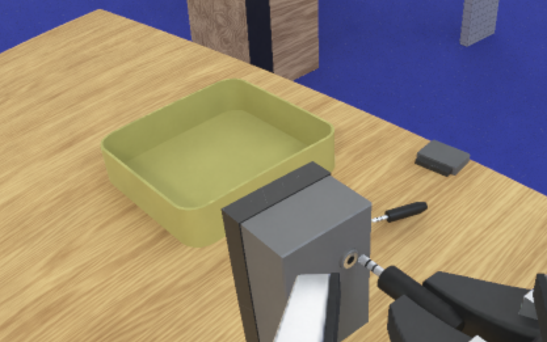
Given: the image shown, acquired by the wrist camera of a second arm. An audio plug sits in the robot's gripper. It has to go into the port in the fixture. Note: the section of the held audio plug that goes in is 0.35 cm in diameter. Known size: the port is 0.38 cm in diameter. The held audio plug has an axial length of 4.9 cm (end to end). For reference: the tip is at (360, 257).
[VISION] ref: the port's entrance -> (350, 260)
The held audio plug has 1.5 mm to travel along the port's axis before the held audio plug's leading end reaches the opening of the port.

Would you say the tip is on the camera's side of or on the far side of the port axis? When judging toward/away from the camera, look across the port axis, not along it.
far side

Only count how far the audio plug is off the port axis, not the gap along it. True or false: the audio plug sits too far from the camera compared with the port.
True

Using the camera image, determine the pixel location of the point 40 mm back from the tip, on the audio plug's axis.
(439, 315)

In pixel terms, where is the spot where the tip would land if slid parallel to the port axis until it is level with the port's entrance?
(357, 255)

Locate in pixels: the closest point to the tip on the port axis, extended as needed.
(353, 262)
